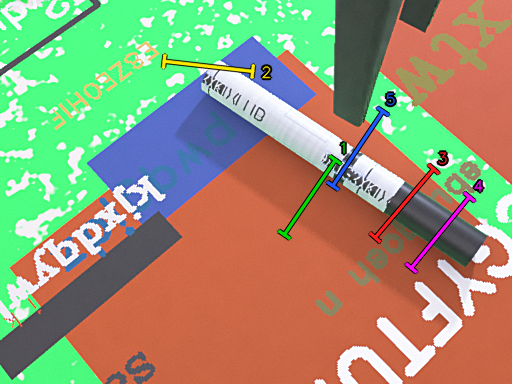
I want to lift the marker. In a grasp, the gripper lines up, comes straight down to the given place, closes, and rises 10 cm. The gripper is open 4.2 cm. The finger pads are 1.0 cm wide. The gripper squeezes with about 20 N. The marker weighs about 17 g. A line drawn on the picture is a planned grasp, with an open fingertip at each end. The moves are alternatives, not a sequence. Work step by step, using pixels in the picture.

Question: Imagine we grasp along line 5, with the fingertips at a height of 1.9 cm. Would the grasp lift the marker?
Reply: Open fingertips: [332, 185] and [382, 111]
Way in: clear.
Between the pads: nothing. They close 0.3 cm short of it.
Answer: No.

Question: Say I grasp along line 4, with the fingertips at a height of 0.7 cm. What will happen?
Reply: Open fingertips: [411, 267] and [469, 197]
Way in: clear.
The fingers overlap it by 0.9 cm from their tips.
Width at the pads: 1.6 cm
Once gripped, the pads press on it head-on.
Weight: about 17 g
Center of mass: [337, 159], 5.4 cm horizontally from the middle of where it's gripped
The pads can hold that.
Answer: It's held firmly, and lifts cleanly.

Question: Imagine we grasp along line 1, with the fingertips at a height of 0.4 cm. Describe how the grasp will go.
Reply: Open fingertips: [284, 234] and [335, 160]
Way in: a finger hits the marker at [328, 142].
Answer: A finger hits the marker on the way in.
